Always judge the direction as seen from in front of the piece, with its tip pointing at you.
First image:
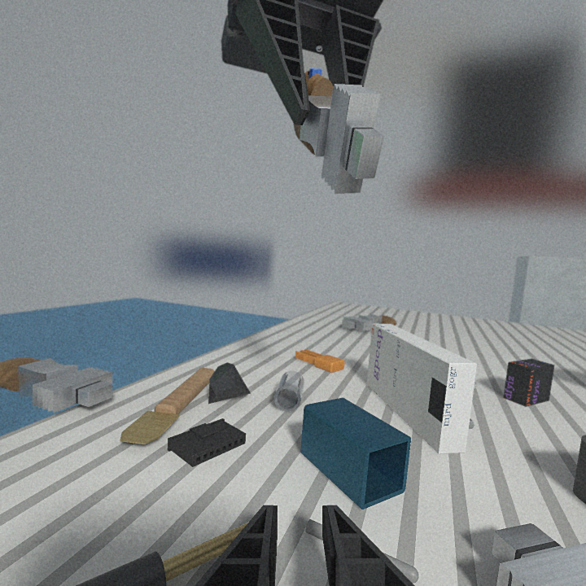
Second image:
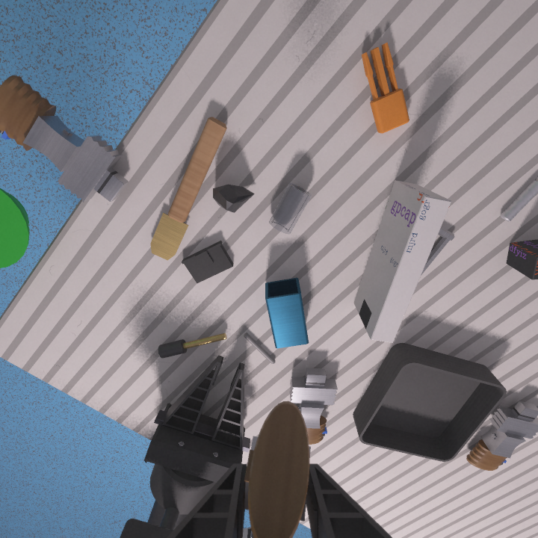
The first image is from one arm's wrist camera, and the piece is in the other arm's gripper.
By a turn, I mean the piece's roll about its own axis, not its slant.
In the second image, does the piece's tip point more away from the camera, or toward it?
Away
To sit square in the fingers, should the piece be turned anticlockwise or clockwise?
Clockwise
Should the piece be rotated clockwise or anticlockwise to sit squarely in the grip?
Clockwise
